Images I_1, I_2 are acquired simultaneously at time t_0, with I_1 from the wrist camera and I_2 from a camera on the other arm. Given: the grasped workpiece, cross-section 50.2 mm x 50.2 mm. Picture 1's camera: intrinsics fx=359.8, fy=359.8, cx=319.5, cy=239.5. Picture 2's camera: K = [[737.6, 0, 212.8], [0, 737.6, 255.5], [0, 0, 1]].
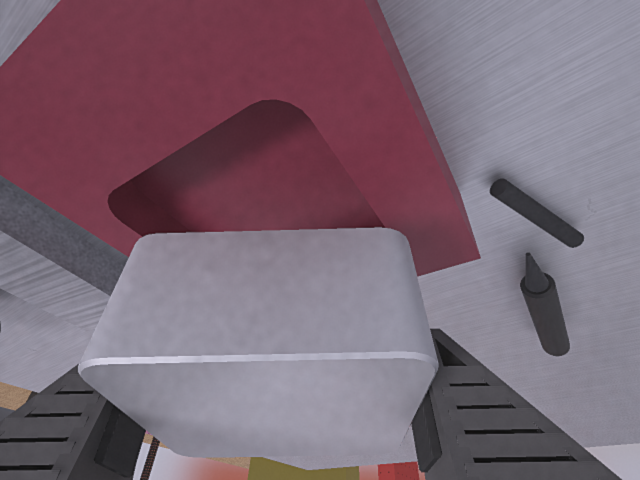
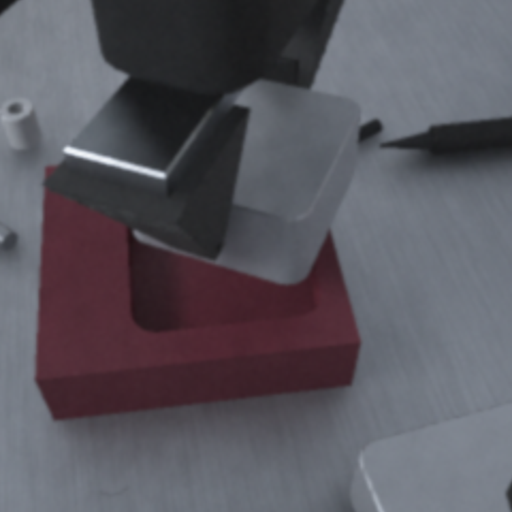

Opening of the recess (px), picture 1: x=260, y=233
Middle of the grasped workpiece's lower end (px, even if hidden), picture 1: x=283, y=307
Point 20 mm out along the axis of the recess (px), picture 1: x=245, y=305
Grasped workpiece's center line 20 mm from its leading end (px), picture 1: x=276, y=399
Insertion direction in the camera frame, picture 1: [0.05, -0.75, 0.66]
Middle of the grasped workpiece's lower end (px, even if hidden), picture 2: x=246, y=201
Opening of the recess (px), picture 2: x=218, y=248
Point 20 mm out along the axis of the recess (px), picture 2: x=215, y=203
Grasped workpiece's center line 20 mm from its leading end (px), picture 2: x=245, y=146
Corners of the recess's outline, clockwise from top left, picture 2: x=125, y=193, x=292, y=174, x=326, y=313, x=131, y=335
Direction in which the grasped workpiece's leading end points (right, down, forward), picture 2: [0.05, 0.67, 0.74]
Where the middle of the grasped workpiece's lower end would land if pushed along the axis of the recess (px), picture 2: x=246, y=239
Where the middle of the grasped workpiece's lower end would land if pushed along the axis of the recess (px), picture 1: x=290, y=251
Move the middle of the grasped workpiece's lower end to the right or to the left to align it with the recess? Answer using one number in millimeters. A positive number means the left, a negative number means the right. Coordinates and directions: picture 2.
8.6
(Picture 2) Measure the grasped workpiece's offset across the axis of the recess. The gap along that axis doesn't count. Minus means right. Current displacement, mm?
-8.6 mm
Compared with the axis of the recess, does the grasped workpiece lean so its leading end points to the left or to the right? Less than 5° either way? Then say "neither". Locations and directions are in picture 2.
neither
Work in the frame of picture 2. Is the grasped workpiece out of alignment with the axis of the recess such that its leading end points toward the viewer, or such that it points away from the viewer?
Toward
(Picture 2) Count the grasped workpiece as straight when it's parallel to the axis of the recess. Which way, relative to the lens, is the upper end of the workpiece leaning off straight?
Away from the lens
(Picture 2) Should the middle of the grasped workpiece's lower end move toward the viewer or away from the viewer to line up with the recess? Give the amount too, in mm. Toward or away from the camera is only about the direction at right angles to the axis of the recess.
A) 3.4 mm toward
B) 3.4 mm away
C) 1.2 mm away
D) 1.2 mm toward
A
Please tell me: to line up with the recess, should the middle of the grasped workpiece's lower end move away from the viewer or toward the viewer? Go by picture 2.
Toward
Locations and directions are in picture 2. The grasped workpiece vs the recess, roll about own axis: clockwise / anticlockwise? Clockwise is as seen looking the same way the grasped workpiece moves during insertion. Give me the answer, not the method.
Clockwise
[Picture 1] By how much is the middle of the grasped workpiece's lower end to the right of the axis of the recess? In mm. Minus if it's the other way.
7.9
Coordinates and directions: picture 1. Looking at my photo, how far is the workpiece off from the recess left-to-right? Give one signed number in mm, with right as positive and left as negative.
+7.9 mm
